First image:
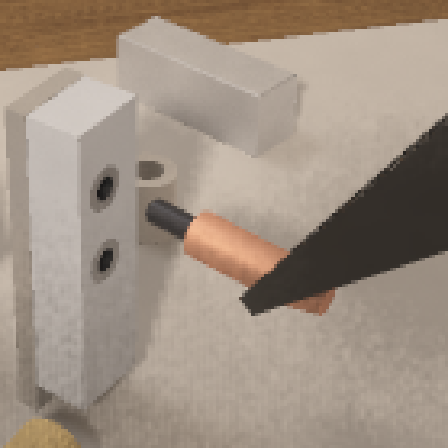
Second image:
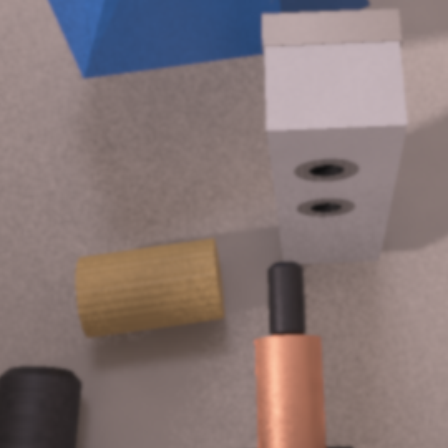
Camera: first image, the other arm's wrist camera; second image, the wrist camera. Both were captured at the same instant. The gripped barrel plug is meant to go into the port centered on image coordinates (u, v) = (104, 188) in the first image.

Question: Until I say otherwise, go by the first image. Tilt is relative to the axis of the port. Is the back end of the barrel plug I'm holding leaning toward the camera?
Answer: No.
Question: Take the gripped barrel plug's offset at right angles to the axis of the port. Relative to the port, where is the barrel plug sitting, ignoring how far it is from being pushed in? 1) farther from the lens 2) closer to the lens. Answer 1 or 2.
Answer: 2
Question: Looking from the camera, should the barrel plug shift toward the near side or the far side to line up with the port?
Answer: Far side
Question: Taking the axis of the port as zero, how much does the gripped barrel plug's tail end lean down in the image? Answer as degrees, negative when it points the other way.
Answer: +4
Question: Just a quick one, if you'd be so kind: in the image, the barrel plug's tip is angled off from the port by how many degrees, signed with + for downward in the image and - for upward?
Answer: -4°
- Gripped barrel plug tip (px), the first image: (151, 208)
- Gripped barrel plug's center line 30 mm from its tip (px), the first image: (281, 276)
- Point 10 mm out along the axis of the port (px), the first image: (143, 205)
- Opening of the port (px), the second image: (326, 170)
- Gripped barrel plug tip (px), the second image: (285, 263)
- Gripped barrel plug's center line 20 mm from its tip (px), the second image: (290, 403)
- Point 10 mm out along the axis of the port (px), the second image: (329, 229)
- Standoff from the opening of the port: 16.9 mm
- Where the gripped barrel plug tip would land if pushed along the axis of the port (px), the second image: (281, 158)
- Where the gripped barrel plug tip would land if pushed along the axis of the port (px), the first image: (84, 179)
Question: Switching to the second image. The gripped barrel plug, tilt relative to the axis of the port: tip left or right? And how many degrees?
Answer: 0°
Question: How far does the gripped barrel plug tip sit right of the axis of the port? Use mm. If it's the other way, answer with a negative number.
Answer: -7.1
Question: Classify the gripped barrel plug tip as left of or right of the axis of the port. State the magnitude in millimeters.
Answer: Left, 7.1 mm
